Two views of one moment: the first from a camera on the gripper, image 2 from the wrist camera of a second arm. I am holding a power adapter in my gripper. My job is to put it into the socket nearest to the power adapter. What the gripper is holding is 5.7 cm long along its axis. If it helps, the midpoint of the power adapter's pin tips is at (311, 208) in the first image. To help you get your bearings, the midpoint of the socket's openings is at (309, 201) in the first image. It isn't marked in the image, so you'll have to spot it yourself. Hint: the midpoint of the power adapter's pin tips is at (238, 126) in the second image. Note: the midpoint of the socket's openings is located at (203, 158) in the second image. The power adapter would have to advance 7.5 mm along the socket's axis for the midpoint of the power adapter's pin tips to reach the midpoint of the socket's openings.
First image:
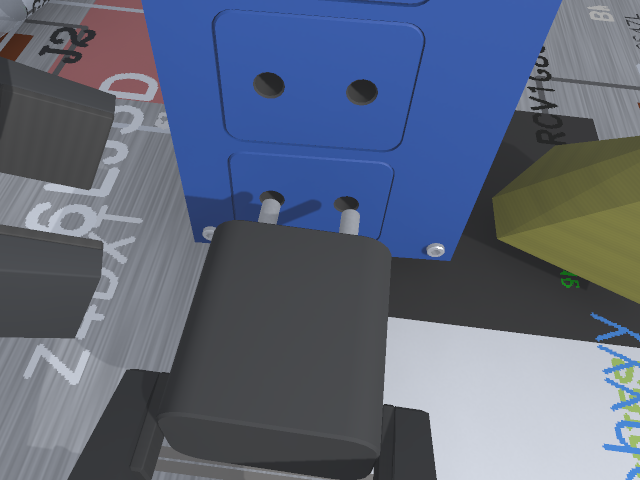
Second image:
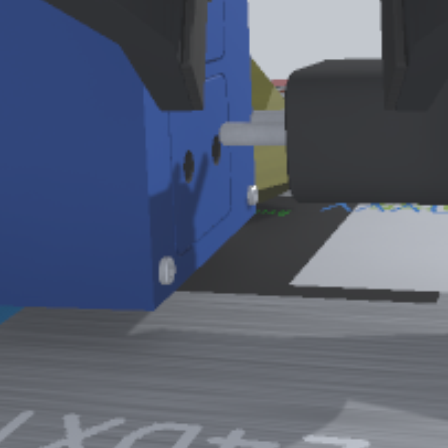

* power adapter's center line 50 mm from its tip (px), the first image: (274, 413)
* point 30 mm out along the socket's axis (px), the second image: (347, 157)
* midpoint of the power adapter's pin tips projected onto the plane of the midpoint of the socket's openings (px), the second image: (203, 127)
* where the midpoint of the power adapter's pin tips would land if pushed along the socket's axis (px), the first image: (313, 185)
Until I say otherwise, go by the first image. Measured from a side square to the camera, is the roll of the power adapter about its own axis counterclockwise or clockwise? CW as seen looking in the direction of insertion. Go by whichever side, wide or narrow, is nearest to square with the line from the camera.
counterclockwise
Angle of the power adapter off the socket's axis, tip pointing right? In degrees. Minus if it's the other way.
4
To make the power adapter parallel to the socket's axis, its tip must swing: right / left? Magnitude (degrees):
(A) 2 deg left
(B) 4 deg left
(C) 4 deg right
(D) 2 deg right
B
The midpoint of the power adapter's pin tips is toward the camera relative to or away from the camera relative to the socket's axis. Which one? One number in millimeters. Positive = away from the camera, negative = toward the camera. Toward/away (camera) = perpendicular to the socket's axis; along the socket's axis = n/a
-6.3
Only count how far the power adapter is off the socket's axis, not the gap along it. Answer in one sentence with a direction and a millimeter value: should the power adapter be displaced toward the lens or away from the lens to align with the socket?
It should be displaced 6.3 mm away from the lens.
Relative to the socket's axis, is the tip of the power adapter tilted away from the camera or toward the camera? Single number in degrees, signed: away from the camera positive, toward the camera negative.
0
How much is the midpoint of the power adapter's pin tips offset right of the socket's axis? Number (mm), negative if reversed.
0.6
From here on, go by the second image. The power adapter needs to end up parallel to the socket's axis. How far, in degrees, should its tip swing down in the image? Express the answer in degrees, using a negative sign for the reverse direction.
0
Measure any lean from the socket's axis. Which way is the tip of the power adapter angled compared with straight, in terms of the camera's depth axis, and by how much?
Away from the camera, 4°
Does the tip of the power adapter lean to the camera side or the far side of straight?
It leans to the far side, by 4°.
